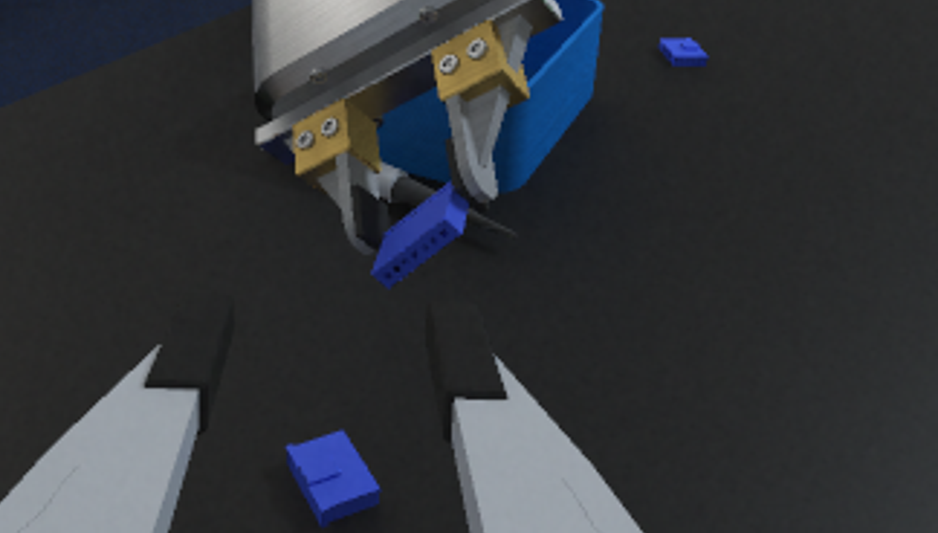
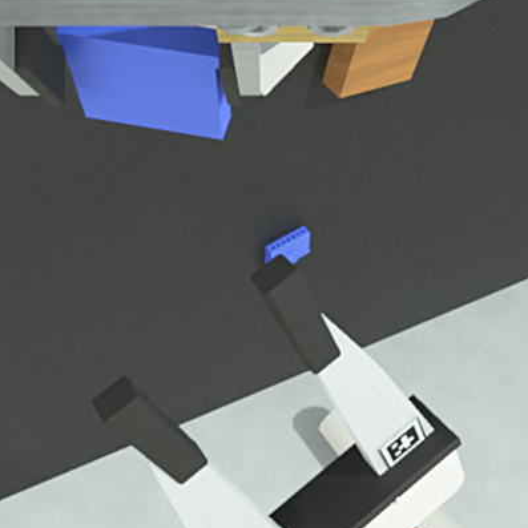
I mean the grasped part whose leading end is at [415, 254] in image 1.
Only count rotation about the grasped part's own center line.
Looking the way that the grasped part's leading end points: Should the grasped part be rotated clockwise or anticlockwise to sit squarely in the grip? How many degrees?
13 degrees anticlockwise
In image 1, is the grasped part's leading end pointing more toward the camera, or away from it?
Toward
